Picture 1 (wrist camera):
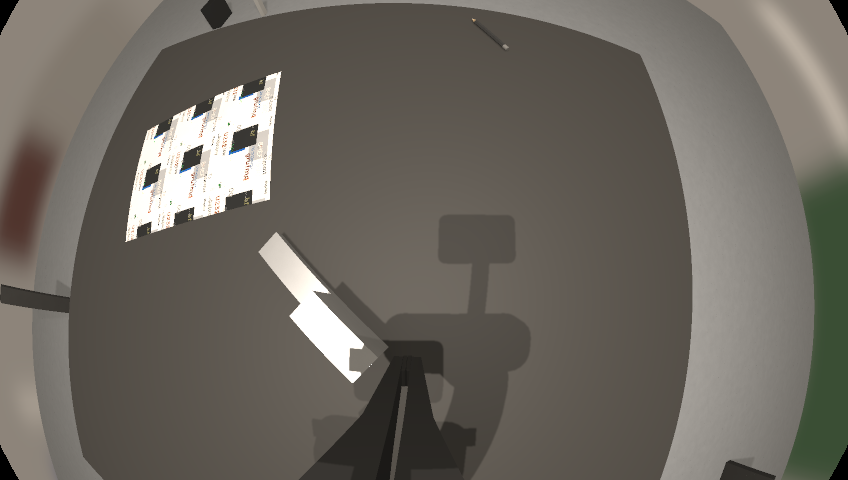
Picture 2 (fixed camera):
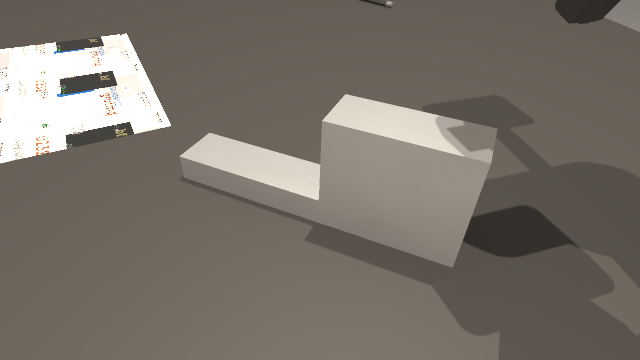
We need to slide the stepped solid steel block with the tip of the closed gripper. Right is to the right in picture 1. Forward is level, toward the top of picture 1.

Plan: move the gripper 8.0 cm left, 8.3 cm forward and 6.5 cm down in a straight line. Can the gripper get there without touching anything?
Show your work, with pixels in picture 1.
Path of the gripper's tip: (407, 363) to (320, 246)
Height above the table: 10.7 cm to 4.3 cm
Nothing is in the way.
Answer: Yes
